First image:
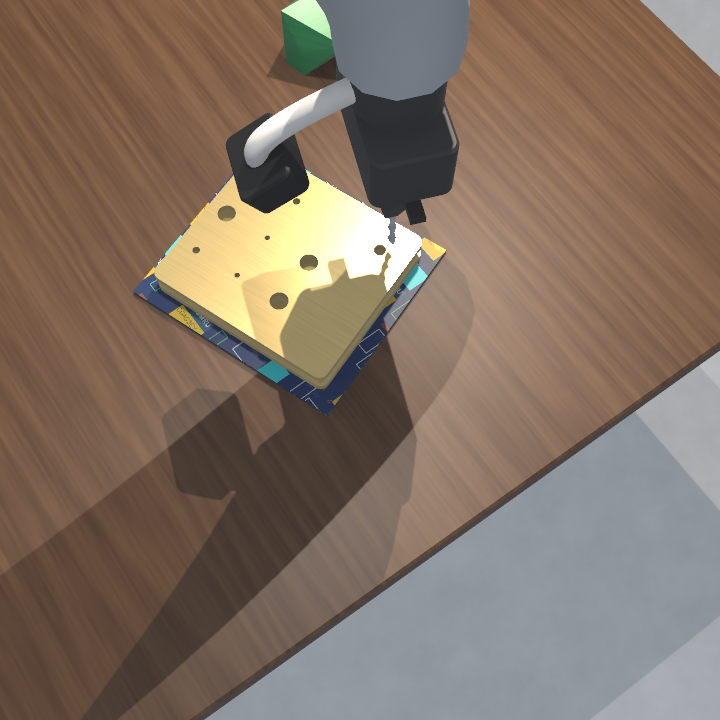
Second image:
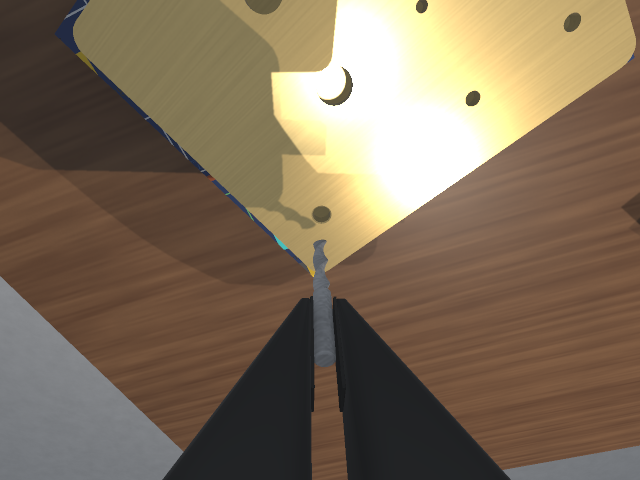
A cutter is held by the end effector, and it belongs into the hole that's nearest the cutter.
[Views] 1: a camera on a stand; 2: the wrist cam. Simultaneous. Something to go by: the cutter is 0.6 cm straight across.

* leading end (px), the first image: (391, 240)
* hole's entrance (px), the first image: (379, 249)
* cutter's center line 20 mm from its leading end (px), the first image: (391, 226)
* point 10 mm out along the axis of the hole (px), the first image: (380, 242)
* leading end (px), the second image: (319, 242)
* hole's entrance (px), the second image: (321, 214)
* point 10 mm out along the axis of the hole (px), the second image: (322, 225)
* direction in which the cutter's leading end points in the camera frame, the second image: [-0.01, -0.49, 0.87]
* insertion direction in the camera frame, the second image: [-0.02, -0.51, 0.86]
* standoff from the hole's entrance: 10 mm
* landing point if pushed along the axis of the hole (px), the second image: (319, 230)
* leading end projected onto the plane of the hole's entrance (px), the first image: (391, 248)

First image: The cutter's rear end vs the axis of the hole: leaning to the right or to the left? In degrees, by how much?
1° left

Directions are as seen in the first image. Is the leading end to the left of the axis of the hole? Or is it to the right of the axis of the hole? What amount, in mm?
8 mm right

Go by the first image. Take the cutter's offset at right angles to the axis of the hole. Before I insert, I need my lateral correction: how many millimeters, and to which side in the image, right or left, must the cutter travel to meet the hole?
8 mm, left

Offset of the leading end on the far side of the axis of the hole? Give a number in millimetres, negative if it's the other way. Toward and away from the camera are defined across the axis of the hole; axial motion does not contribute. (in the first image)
2

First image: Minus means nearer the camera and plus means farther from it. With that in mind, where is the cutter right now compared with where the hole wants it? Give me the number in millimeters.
+2 mm

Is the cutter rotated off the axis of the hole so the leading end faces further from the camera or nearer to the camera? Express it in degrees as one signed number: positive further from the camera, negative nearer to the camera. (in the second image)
1
